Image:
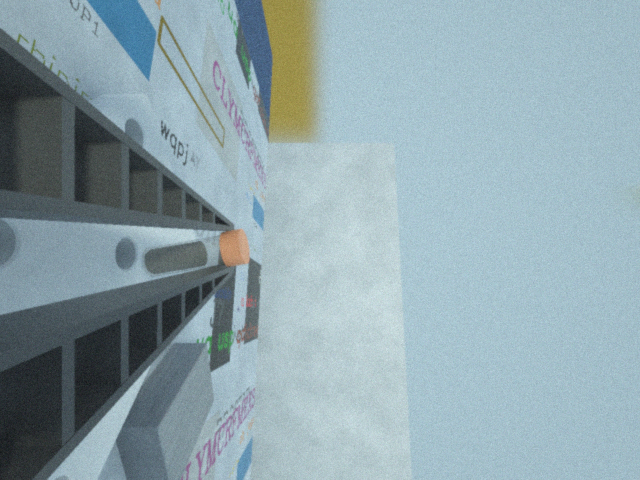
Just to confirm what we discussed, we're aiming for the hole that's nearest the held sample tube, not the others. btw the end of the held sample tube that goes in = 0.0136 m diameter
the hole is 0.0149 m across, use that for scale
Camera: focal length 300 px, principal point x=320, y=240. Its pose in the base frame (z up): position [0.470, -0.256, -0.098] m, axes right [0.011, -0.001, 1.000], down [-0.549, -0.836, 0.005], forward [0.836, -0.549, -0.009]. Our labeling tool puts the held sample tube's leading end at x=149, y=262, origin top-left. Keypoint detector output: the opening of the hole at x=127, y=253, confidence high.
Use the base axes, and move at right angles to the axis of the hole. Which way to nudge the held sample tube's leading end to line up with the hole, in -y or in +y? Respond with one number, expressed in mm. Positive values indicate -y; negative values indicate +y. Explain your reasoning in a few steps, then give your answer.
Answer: Move down in the image ≈ -3.9 mm, along [-0.60, -0.80, 0.00]
Move away from the camera ≈ 3.5 mm, along [0.80, -0.60, 0.00]
y: -3.9 × -0.8 + 3.5 × -0.6 = 1.0 mm
Final answer: -1.0
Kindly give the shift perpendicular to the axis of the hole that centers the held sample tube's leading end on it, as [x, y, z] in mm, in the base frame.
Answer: [5.1, 1.0, 0.0]
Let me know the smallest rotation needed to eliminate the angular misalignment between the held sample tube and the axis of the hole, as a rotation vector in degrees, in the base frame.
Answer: [8, -6, 0]
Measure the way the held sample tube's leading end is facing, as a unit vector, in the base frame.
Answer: [-0.10, -0.14, -0.98]
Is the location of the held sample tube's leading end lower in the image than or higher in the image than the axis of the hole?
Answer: lower
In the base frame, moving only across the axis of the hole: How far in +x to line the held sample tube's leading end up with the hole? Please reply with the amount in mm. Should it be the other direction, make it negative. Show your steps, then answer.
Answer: Move down in the image ≈ -3.9 mm, along [-0.60, -0.80, 0.00]
Move away from the camera ≈ 3.5 mm, along [0.80, -0.60, 0.00]
x: -3.9 × -0.6 + 3.5 × 0.8 = 5.1 mm
Final answer: 5.1
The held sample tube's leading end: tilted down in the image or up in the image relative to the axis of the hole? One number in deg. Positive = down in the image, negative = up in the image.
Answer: 10
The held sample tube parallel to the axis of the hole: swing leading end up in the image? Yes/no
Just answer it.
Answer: yes
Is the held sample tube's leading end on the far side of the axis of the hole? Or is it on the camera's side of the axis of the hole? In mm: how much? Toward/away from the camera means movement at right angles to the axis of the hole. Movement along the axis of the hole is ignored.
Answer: camera's side, 3.5 mm
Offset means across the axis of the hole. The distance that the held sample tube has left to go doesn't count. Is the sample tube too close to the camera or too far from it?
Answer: Too close
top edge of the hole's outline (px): x=128, y=238
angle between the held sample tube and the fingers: 90°
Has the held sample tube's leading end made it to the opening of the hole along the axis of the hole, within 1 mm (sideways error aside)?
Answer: no
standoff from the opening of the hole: 12.6 mm
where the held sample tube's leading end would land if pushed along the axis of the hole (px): x=122, y=262
